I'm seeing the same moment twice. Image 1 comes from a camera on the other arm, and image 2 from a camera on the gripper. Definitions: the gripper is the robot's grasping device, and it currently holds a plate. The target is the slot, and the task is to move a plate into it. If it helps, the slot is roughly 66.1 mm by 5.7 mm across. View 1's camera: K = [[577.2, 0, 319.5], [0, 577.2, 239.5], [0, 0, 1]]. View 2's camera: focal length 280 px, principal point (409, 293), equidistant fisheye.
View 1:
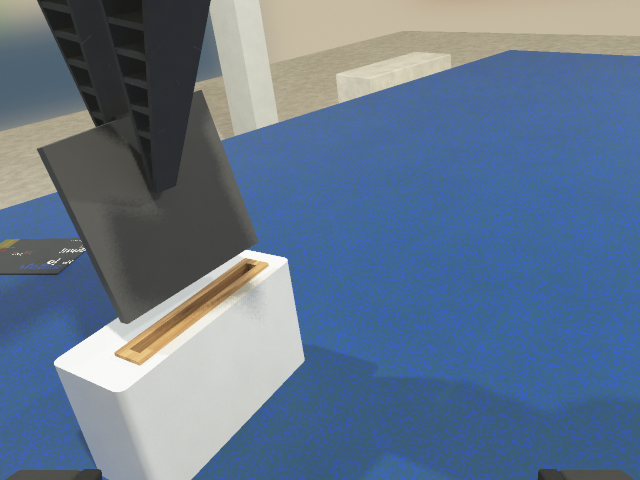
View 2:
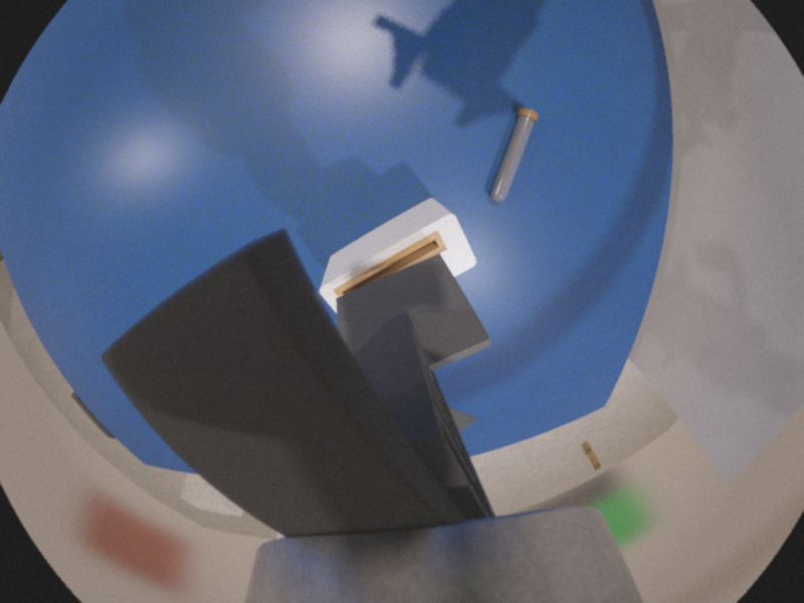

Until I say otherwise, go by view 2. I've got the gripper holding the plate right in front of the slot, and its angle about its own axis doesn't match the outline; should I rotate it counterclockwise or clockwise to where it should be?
Rotate it 7° counterclockwise.

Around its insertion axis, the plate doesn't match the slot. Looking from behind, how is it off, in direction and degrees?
Clockwise by 7°

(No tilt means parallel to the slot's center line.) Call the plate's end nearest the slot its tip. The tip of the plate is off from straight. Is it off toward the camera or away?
toward

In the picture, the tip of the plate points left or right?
left

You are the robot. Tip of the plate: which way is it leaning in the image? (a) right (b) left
b

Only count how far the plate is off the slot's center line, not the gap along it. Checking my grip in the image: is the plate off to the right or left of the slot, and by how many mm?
Left, 1.3 mm

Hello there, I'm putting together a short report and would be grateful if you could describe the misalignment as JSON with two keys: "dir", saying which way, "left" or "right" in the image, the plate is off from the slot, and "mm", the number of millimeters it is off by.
{"dir": "left", "mm": 1.3}
